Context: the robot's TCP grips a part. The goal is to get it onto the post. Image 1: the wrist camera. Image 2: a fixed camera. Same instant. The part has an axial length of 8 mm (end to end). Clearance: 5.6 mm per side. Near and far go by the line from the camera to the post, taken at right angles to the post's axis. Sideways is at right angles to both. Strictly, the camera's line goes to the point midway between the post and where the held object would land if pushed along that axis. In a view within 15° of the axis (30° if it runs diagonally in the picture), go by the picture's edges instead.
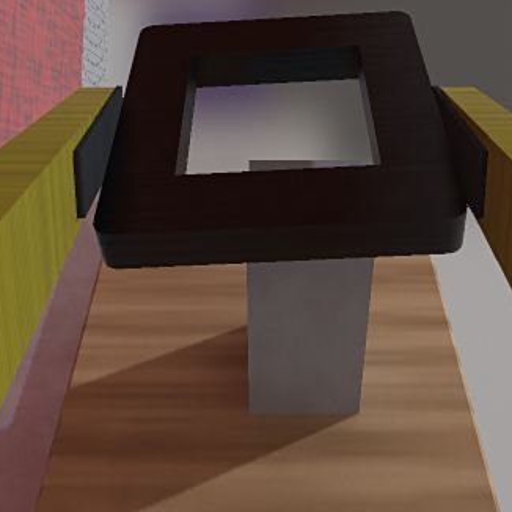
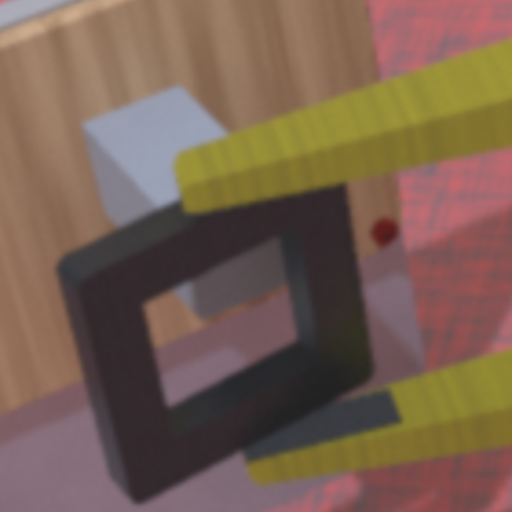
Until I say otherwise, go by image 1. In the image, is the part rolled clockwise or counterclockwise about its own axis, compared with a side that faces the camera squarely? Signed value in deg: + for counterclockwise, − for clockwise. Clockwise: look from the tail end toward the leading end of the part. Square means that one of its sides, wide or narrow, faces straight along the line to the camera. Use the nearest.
-2
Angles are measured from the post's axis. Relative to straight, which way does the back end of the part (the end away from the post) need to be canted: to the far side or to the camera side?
Far side
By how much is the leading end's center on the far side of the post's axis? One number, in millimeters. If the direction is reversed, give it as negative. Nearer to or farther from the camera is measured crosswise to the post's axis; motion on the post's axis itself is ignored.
9.3
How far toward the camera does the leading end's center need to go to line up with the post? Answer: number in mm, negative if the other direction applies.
9.3
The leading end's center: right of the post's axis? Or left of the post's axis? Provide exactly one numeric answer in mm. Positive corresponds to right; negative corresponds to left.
-5.3
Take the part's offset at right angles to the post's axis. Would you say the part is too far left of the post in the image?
Yes
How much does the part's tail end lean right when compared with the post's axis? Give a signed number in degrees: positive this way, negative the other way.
-4
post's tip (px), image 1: [307, 198]
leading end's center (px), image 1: [278, 138]
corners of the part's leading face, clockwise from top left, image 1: [147, 57], [406, 43], [466, 254], [100, 271]
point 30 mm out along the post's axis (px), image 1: [313, 44]
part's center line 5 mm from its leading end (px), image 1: [276, 117]
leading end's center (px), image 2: [211, 311]
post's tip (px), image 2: [240, 255]
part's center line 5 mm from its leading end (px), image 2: [226, 325]
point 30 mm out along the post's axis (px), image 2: [316, 336]
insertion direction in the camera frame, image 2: [-0.52, -0.56, 0.64]
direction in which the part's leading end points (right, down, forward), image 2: [-0.61, -0.56, 0.56]
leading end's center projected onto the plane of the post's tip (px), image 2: [199, 297]
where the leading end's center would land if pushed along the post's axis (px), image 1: [278, 162]
